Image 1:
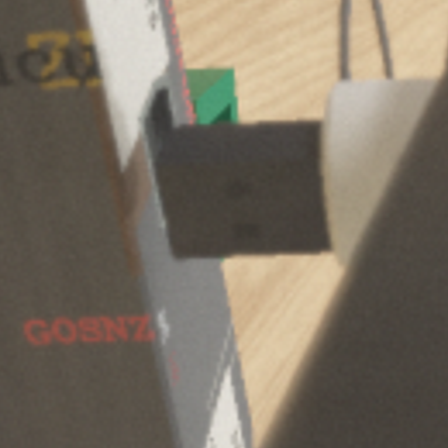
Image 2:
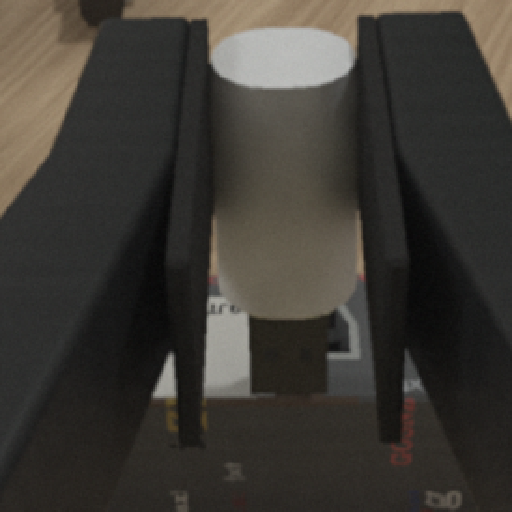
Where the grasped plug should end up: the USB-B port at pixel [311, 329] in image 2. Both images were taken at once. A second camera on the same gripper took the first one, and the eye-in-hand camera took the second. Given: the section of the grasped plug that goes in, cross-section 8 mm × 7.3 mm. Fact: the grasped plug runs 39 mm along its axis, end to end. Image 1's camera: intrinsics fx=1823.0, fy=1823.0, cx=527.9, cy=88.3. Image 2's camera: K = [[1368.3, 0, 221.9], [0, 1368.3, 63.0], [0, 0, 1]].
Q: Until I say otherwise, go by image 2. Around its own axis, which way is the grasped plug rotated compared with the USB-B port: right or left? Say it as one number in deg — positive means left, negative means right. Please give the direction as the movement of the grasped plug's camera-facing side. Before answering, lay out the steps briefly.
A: Across its leading end, its midline runs from (251, 371) to (326, 371)
Matched to the USB-B port, that would run from (251, 371) to (326, 371)
So it's rolled about 0°
=> 0

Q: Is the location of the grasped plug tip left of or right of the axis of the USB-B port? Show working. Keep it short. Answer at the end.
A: Leading end at (288, 371), USB-B port at (311, 329)
Gap along the axis ≈ 3.2 mm
Pushed straight in, it lands at (289, 393)
Its miss has a component of 23.5 px left
Scale that way ≈ 9.07 px/mm
Offset = 23.5 / 9.07 = 2.6 mm
=> left

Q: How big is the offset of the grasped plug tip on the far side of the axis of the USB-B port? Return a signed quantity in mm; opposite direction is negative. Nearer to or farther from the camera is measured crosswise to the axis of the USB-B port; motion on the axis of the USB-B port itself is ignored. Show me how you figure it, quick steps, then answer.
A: Image 2: leading end at (288, 371), USB-B port at (311, 329)
Image 1: leading end at (172, 184), USB-B port at (162, 143)
Let g be the gap along the axis, d the offset away from image 2's camera, and s the offset to the right in image 2
s ≈ -2.6 mm
In image 2 it looks -4.4 mm out along the axis: 0.75 g + 0.66 d + 0.01 s = -4.4
In image 1 it looks 0.5 mm out along the axis: 0.97 g + 0.22 d + 0.13 s = 0.5
Solving: g = 3.2 mm, d = -10.3 mm
=> -10.3

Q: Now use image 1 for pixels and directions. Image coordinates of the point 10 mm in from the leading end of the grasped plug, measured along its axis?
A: (309, 179)

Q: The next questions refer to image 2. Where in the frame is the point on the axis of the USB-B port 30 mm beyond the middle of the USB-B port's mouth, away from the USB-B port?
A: (310, 106)

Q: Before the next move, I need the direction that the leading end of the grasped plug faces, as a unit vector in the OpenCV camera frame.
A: [0.04, 0.86, 0.51]

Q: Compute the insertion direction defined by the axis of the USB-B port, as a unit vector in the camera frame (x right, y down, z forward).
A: [0.04, 0.86, 0.51]

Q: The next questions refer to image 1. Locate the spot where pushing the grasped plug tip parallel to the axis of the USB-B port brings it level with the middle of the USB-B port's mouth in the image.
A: (128, 186)

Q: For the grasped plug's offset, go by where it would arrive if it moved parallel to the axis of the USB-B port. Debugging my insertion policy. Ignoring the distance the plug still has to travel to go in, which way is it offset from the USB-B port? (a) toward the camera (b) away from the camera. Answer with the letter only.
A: a

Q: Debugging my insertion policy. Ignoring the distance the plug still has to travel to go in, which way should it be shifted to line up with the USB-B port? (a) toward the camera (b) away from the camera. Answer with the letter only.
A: b
